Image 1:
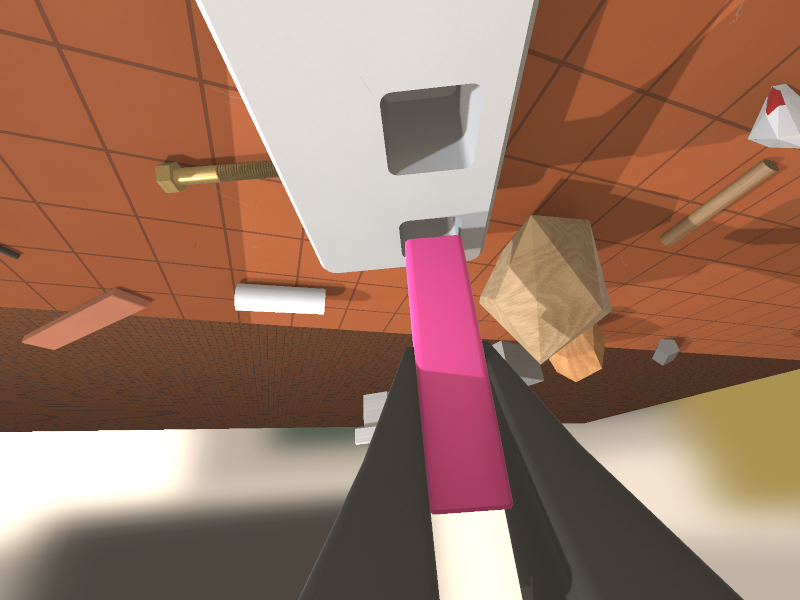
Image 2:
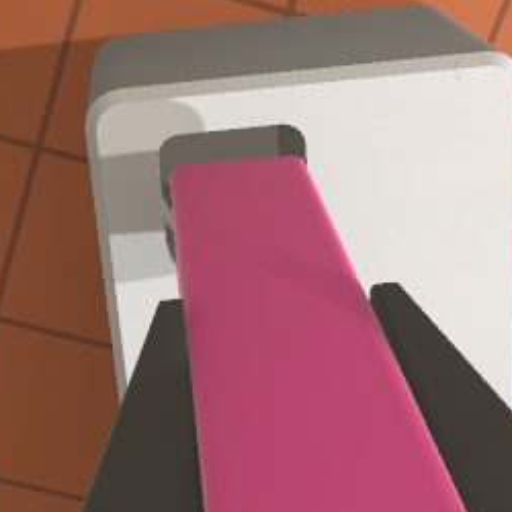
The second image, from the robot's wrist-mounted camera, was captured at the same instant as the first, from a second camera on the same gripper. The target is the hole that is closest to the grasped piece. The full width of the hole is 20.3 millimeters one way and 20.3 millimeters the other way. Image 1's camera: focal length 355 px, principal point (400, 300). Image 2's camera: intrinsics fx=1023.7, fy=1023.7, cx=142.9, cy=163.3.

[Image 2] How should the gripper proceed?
It's lined up and straight, so guide it straight in.
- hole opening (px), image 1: (430, 238)
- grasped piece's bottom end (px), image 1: (432, 252)
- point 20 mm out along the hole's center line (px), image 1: (437, 289)
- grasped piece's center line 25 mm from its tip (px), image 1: (441, 321)
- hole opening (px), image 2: (235, 198)
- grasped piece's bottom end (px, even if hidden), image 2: (240, 220)
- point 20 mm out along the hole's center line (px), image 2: (251, 259)
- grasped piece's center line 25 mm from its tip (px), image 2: (263, 312)
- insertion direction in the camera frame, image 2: [-0.01, -0.33, 0.94]
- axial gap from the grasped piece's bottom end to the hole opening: 0.6 cm
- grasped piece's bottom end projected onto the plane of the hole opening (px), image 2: (235, 202)
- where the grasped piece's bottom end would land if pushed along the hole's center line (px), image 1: (430, 237)

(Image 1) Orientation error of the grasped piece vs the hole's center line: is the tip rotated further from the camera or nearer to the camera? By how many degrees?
further, 1°
